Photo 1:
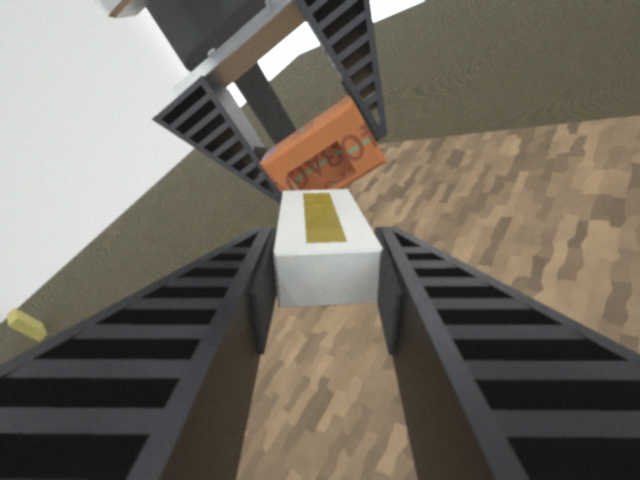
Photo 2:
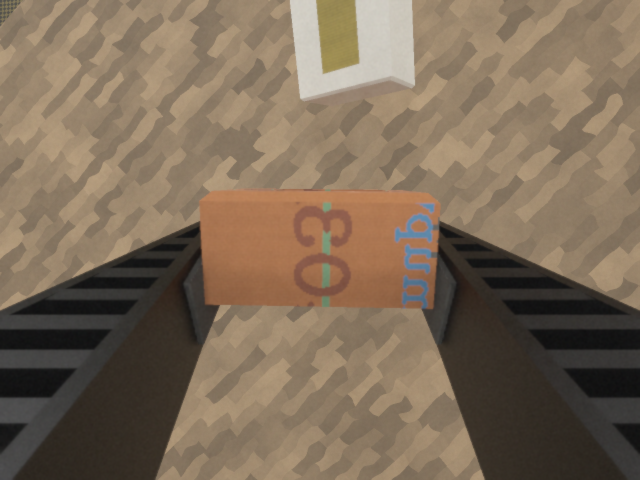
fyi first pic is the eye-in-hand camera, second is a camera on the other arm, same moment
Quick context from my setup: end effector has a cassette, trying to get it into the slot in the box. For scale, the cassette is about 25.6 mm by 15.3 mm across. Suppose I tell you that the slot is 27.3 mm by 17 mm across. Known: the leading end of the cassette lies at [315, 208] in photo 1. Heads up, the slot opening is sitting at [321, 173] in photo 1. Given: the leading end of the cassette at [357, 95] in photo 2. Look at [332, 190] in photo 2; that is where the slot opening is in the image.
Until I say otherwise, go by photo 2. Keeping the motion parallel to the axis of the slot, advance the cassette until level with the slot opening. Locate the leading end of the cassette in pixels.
[354, 189]
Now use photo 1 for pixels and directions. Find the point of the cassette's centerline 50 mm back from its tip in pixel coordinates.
[325, 263]
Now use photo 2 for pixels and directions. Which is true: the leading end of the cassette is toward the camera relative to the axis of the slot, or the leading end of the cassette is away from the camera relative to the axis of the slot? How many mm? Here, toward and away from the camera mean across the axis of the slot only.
away, 5 mm
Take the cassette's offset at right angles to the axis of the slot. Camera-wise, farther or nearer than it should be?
Farther
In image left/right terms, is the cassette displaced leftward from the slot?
No
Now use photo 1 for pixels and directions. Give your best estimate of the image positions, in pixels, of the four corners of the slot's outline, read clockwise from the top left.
[287, 173], [337, 140], [356, 172], [307, 202]
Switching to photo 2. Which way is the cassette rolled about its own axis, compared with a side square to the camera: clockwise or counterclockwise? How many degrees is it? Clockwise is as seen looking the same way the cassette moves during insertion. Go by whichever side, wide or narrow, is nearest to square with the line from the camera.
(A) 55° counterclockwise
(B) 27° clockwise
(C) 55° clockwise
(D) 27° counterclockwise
B
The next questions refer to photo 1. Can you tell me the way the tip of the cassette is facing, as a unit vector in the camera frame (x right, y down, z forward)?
[-0.07, -0.38, 0.92]
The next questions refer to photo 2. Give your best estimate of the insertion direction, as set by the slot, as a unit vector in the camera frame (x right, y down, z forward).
[-0.01, 0.98, 0.17]
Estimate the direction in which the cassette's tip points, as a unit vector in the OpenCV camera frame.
[0.10, 0.97, 0.21]
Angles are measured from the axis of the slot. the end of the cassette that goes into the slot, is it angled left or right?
right
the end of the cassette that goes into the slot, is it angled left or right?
right
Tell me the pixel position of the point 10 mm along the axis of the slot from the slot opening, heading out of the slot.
[333, 150]
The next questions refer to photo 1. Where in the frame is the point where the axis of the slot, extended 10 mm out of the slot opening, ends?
[322, 179]
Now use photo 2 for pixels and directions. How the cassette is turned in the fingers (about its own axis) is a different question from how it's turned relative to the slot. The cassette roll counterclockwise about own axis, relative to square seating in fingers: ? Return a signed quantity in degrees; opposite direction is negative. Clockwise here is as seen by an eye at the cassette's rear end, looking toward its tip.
0
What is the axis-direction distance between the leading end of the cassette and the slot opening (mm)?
25 mm
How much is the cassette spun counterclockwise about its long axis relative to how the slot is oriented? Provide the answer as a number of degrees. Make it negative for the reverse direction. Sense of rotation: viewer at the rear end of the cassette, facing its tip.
-33
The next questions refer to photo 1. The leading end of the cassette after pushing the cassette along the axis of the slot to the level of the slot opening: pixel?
[316, 188]
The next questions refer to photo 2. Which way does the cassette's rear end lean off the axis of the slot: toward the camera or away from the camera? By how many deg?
toward, 3°
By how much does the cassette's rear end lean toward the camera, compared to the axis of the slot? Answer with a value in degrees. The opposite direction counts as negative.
3
